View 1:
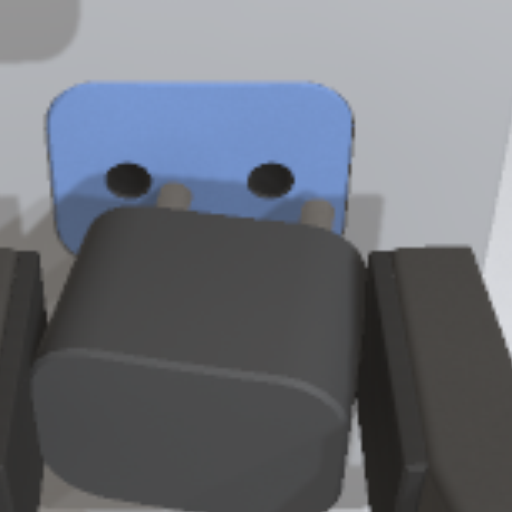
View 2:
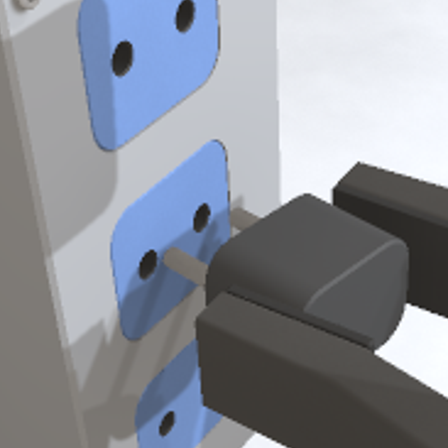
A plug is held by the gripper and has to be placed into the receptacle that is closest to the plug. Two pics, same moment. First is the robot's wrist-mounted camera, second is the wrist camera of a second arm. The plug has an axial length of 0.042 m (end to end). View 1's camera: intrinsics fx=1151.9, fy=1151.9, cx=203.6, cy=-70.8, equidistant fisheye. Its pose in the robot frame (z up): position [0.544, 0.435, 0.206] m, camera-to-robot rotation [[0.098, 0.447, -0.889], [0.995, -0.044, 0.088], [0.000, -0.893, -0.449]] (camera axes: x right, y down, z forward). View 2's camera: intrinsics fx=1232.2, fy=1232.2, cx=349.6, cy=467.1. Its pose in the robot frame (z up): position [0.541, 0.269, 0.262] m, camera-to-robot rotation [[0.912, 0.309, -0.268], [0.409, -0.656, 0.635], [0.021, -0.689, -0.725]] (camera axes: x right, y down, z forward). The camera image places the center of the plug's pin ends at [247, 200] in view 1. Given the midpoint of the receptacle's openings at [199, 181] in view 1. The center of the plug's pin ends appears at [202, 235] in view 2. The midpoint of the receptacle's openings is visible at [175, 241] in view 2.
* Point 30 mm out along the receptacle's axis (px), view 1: [198, 346]
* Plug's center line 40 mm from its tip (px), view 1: [188, 432]
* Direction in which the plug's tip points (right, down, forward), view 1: [0.18, -0.44, 0.88]
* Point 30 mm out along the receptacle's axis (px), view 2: [299, 288]
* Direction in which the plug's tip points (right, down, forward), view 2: [-0.76, -0.48, 0.44]
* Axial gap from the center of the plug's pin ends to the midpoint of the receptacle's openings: 2.2 mm
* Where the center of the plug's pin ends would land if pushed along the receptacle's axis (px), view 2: [193, 231]
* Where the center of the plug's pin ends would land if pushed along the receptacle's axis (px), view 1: [246, 190]

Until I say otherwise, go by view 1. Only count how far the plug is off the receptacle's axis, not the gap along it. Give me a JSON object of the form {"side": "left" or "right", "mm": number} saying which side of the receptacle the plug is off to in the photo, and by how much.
{"side": "right", "mm": 6.3}

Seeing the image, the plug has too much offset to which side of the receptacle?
The right

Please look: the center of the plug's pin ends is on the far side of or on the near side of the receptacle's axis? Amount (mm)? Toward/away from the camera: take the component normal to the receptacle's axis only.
Far side, 1.7 mm

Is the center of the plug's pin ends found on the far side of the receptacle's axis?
Yes

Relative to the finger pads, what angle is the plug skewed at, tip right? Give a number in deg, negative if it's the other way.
11

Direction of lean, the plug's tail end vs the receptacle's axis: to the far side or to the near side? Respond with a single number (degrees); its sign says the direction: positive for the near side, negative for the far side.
1

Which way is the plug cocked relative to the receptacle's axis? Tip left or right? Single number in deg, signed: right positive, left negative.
11

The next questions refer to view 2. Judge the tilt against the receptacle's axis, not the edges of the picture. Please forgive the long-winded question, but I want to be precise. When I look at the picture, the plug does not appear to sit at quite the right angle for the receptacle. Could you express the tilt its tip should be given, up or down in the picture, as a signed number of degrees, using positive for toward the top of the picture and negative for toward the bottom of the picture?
-7°

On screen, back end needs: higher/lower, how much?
Higher, 7°

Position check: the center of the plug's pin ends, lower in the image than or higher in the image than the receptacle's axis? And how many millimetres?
Higher, 3.1 mm

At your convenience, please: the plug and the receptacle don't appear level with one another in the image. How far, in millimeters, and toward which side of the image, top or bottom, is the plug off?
Toward the top, 3.1 mm
